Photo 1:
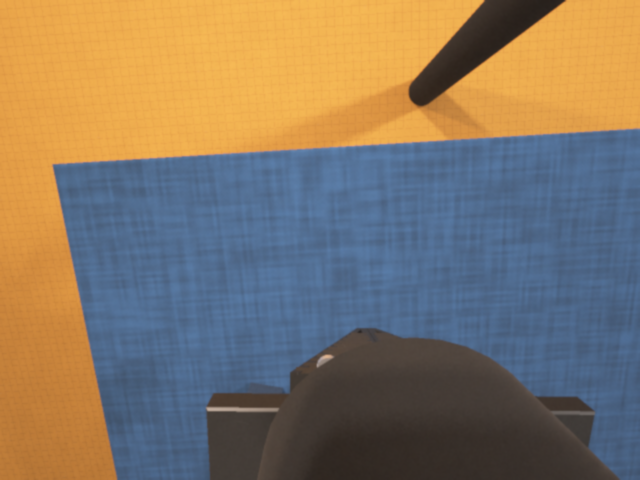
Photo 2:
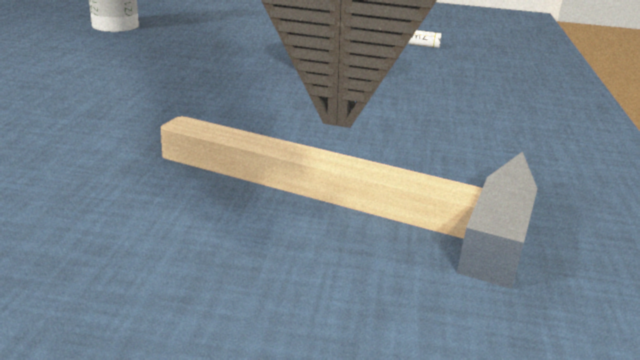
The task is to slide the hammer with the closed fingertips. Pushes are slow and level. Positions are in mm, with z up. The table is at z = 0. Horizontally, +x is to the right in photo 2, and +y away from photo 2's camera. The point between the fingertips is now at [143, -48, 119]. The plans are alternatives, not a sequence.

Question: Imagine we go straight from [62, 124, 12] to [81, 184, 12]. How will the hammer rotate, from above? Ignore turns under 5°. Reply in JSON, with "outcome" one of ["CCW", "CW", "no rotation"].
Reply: {"outcome": "CW"}

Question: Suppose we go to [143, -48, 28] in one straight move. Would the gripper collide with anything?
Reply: No.

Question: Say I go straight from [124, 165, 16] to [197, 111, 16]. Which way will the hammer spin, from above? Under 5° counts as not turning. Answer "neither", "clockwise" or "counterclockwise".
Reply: counterclockwise

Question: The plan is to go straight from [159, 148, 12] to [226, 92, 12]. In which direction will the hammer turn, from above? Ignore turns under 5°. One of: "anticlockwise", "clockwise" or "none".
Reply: anticlockwise

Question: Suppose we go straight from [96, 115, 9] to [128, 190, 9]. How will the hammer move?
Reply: It slides, and turns clockwise by about 30° (seen from above).
